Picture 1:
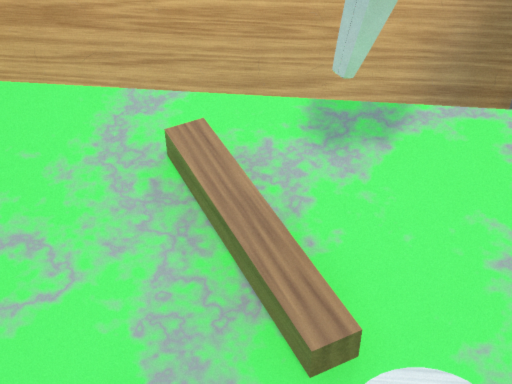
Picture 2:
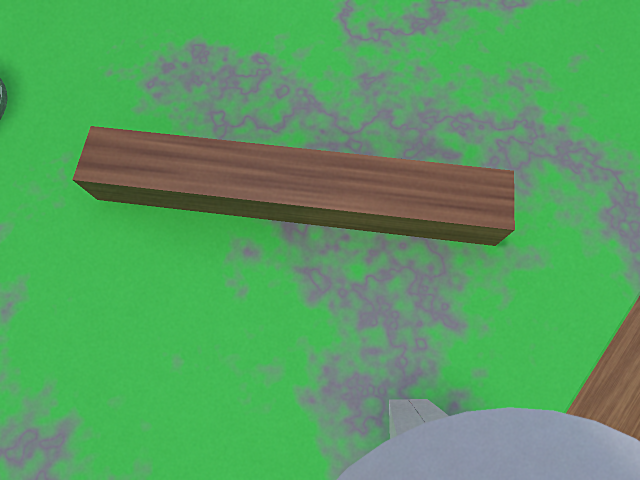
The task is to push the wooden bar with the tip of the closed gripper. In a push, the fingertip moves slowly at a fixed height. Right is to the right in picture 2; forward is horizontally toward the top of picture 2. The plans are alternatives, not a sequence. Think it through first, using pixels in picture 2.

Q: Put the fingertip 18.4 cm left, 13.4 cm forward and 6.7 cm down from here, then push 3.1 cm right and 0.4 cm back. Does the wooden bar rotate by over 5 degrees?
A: Center of mass: [293, 186]
Path: [67, 166] to [118, 172]
The line of the push goes through the center of mass.
That leaves almost no lever to turn it.
Answer: No

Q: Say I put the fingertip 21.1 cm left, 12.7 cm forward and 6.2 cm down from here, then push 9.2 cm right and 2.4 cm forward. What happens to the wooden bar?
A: Center of mass: [293, 186]
Path: [16, 173] to [176, 137]
Looking along the push, its line passes 5.2 cm left of the center of mass.
Pushing on the left turns it clockwise.
Answer: It slides, and turns clockwise by about 5° (seen from above).

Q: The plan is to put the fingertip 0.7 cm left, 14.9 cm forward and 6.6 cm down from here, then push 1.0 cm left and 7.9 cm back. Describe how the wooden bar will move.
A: Center of mass: [293, 186]
Path: [361, 142] to [347, 268]
Looking along the push, its line passes 3.5 cm left of the center of mass.
Pushing on the left turns it clockwise.
Answer: It slides, and turns clockwise by about 35° (seen from above).

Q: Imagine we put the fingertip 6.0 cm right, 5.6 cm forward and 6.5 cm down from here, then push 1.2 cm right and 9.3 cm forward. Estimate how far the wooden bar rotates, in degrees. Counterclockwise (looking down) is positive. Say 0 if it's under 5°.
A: Center of mass: [293, 186]
Path: [491, 292] to [492, 139]
Looking along the push, its line passes 11.3 cm right of the center of mass.
Pushing on the right turns it counterclockwise.
Answer: 24

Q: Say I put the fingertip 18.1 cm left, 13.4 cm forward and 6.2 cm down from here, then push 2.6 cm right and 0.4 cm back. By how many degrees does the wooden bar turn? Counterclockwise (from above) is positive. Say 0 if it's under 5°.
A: Center of mass: [293, 186]
Path: [67, 162] to [109, 168]
Looking along the push, its line passes 0.3 cm right of the center of mass.
That leaves almost no lever to turn it.
Answer: 0

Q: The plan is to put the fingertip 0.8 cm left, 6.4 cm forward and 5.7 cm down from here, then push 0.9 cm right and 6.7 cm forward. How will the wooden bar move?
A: Center of mass: [293, 186]
Path: [366, 273] to [377, 160]
Looking along the push, its line passes 4.5 cm right of the center of mass.
Pushing on the right turns it counterclockwise.
Answer: It slides, and turns counterclockwise by about 20° (seen from above).
